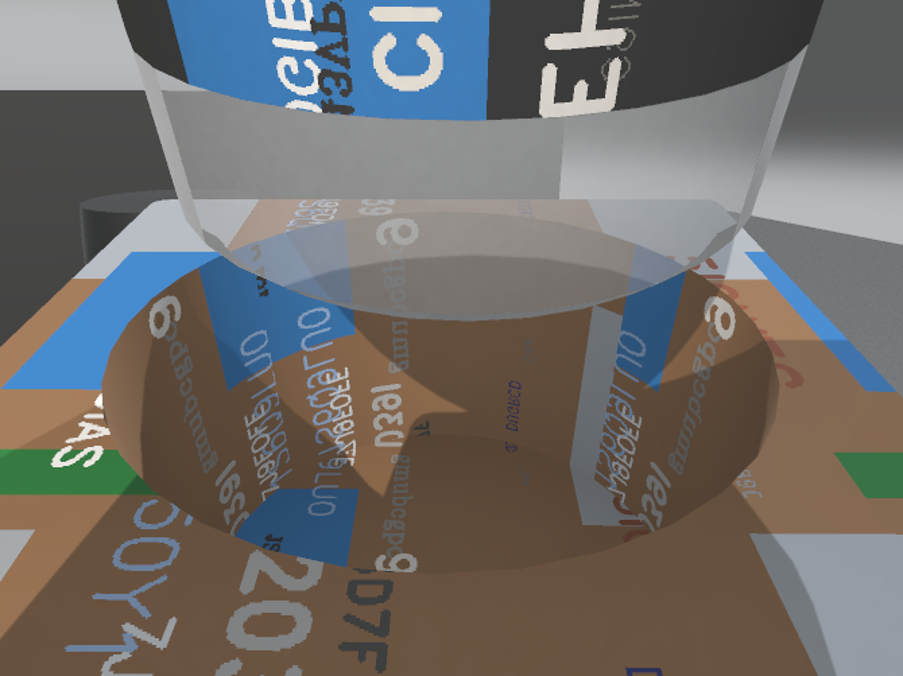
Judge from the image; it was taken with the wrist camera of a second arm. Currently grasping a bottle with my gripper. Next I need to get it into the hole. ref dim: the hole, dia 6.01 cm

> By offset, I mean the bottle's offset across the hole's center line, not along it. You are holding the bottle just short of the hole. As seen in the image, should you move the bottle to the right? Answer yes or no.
No

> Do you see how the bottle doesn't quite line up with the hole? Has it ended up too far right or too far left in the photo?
It's ended up too far right.

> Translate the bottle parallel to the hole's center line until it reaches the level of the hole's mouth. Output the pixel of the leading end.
(462, 282)

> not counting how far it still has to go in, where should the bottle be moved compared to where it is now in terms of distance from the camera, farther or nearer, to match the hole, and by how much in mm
nearer, 8.8 mm

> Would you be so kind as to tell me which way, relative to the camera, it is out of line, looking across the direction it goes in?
Away from the camera

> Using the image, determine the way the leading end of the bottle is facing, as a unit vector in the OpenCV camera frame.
[0.01, 0.72, 0.69]

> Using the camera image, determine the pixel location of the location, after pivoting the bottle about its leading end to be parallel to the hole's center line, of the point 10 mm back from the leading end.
(465, 55)

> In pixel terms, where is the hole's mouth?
(440, 323)

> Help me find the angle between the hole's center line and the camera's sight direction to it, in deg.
60.6°

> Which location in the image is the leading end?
(463, 172)

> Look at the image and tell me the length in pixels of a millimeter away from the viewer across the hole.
5.2

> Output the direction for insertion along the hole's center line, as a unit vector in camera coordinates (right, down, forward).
[0.00, 0.81, 0.59]

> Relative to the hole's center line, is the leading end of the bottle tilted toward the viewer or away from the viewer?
Away

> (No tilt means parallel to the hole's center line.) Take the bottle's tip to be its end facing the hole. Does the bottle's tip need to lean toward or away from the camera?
It needs to lean toward the camera.
